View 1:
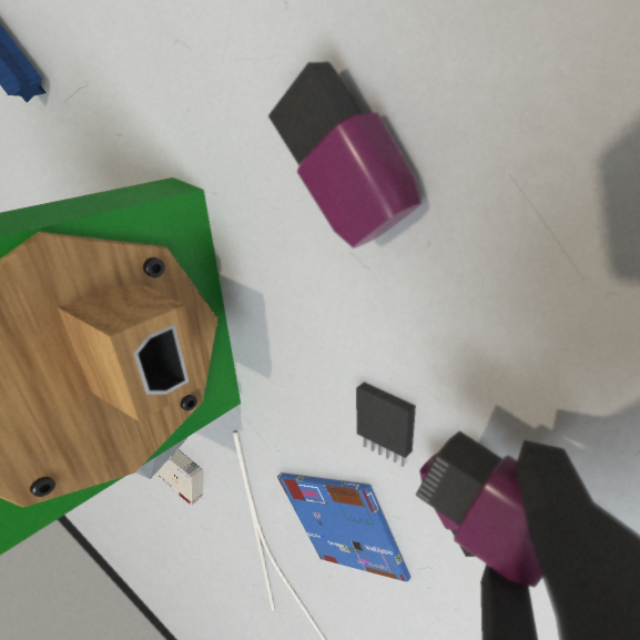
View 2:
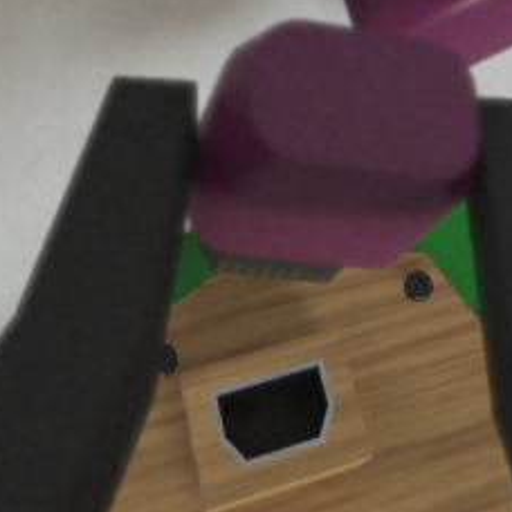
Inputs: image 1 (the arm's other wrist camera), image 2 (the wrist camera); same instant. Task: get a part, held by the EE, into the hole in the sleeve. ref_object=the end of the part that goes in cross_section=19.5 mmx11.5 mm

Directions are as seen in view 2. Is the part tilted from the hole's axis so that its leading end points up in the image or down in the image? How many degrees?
down, 3°

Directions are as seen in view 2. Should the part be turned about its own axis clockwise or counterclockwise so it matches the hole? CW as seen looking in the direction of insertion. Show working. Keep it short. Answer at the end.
Across its leading end, its midline runs from (189,217) to (351,237)
Matched to the hole, that would run from (191,245) to (348,211)
So it's rolled about 19° clockwise
Answer: counterclockwise

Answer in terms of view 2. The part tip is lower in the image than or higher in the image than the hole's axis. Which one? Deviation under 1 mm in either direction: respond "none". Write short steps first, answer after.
Leading end at (272,227), hole at (275,414)
Gap along the axis ≈ 91.5 mm
Pushed straight in, it lands at (239,363)
Its miss has a component of 50.3 px up in the image
Scale that way ≈ 5.87 px/mm
Offset = 50.3 / 5.87 = 8.6 mm
Answer: higher

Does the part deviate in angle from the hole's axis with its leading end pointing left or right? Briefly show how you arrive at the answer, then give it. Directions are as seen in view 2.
Leading end at (272,227)
30 mm back along its center line: (345,127)
If it were straight, that would be at (294,137)
The difference has a component of 51.9 px right
At about 10.53 px/mm, that's 51.9 / 10.53 = 4.9 mm
Its rear end leans asin(4.9 / 30) = 9° that way, so its leading end points left
Answer: left
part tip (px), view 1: (435,466)
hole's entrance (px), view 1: (161,364)
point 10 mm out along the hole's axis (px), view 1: (184,376)
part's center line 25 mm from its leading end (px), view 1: (516,521)
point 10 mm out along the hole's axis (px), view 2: (279,406)
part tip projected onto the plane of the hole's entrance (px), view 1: (188,337)

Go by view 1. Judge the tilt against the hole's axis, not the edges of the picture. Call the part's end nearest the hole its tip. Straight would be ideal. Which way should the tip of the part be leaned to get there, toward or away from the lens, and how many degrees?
Away from the lens, 8°

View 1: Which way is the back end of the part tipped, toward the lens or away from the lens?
Away from the lens
